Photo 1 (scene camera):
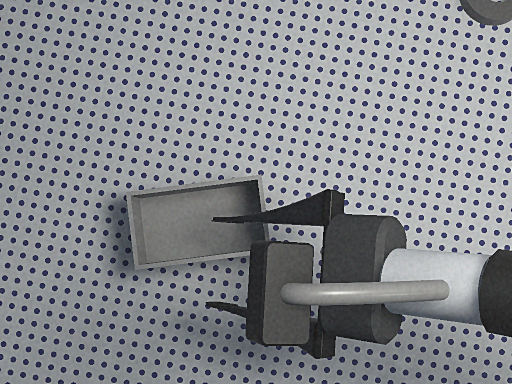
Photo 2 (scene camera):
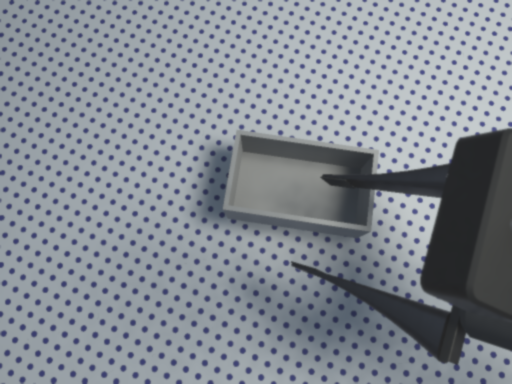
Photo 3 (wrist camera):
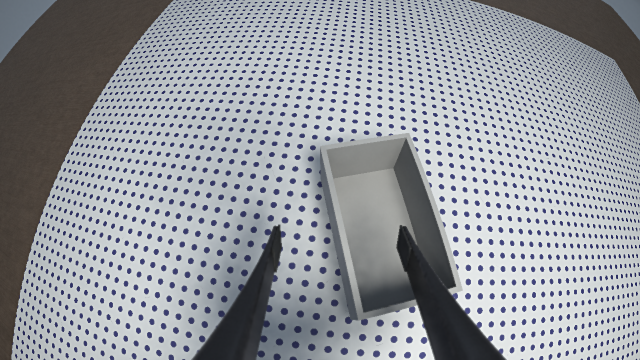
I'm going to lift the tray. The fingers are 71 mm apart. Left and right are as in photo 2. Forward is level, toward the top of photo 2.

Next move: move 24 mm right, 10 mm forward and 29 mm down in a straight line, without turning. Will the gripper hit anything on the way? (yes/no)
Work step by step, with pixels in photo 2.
Path of the gripper's tip: [311, 221] to [334, 215]
Height above the table: 65 mm to 36 mm
After 29 mm, a finger hits the tray at [371, 184].
Answer: yes
